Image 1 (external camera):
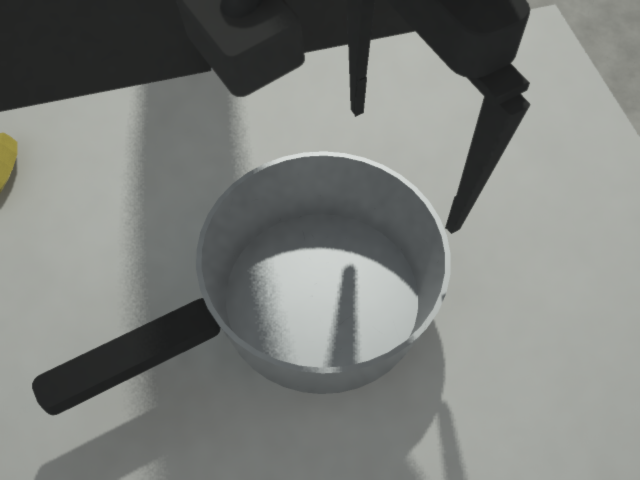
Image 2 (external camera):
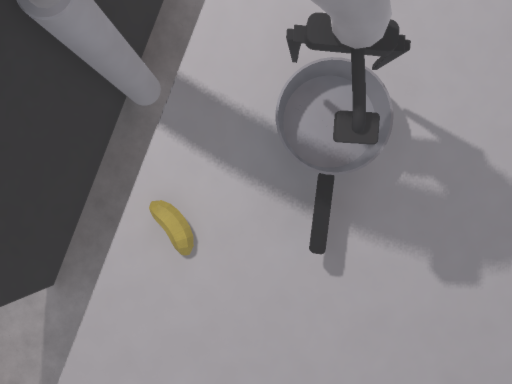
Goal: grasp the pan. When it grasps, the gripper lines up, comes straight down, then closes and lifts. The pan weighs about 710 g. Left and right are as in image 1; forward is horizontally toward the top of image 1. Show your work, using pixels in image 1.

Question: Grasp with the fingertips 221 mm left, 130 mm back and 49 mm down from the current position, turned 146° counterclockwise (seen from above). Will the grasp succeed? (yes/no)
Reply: Open fingertips: (11, 476) and (54, 314)
Their height above the table: 51 mm
Way in: clear.
The fingers overlap it by 8 mm from their tips.
They meet a corner or a slope.
That's too steep for friction to hold.
Answer: no
